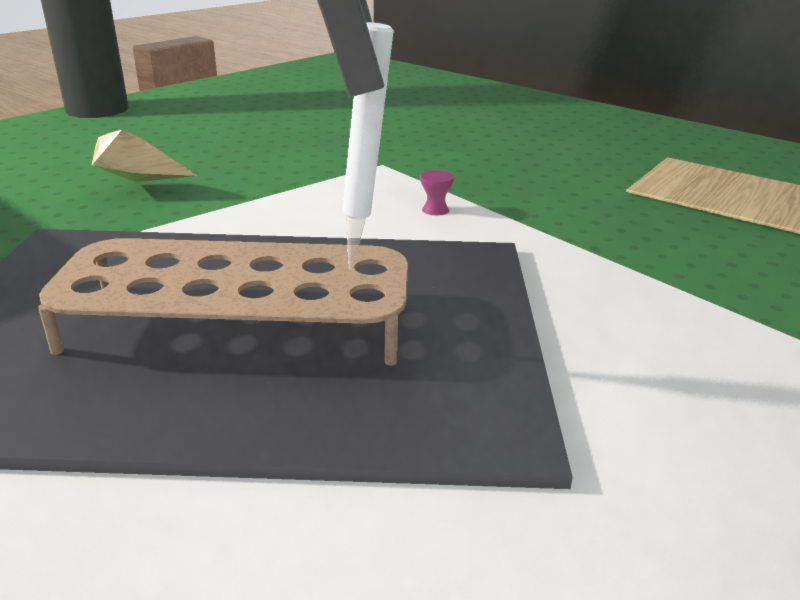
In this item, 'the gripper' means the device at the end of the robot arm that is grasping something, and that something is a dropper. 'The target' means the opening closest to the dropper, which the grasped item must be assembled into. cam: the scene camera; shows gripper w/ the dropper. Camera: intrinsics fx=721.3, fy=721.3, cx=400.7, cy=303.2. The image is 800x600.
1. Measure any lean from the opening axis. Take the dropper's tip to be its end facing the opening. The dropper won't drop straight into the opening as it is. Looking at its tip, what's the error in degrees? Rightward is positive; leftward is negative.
-6.6°

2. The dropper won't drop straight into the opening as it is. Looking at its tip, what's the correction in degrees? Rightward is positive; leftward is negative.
+6.6°

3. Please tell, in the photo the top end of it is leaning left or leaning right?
right

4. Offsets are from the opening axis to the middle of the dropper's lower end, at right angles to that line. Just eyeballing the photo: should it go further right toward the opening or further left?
It should go further right.

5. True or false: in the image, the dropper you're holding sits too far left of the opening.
True
